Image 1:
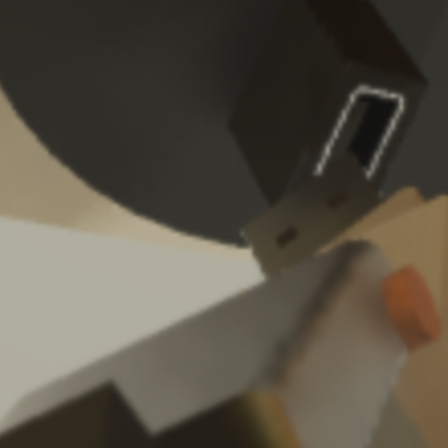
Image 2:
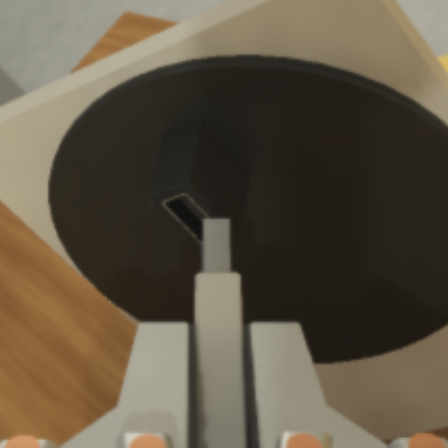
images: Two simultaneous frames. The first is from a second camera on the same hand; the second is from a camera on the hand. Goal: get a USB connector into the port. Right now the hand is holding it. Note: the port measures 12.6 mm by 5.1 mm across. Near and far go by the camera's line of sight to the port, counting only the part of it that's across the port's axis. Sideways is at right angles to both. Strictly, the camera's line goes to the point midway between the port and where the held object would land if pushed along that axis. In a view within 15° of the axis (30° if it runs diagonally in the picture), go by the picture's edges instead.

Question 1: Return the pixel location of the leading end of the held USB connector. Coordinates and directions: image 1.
(307, 206)
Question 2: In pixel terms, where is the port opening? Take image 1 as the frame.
(353, 151)
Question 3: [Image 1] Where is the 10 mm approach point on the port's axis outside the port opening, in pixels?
(391, 214)
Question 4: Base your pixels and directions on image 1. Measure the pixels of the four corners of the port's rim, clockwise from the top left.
(357, 89), (402, 99), (348, 213), (303, 204)
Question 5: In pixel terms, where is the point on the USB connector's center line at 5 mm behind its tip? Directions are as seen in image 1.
(322, 233)
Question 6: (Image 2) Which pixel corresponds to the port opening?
(194, 219)
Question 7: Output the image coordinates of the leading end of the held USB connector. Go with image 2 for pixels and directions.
(215, 240)
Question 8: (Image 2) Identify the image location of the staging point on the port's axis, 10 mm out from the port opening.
(185, 265)
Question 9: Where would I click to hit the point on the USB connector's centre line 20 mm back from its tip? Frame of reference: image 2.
(217, 348)
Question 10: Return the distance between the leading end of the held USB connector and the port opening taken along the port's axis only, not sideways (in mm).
8.4 mm
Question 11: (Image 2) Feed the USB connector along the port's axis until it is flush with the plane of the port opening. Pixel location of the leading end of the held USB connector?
(222, 201)
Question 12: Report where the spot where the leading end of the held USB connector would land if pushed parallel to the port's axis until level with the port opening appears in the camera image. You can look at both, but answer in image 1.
(278, 153)
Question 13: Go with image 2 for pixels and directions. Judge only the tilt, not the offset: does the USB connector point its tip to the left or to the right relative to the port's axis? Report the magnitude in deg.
left, 9°
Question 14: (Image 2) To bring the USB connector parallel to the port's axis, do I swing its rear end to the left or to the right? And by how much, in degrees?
left, 9°
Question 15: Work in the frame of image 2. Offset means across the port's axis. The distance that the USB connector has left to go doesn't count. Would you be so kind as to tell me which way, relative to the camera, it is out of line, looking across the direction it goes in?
Toward the camera
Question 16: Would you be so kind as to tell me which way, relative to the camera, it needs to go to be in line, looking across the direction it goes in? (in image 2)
Away from the camera
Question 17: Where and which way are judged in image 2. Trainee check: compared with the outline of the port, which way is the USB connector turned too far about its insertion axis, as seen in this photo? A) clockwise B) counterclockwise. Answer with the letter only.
A
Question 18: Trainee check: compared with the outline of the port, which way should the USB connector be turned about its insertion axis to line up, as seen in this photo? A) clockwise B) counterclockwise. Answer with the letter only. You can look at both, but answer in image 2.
B
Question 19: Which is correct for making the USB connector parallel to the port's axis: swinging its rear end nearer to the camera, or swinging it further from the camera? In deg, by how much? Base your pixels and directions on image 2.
nearer, 1°
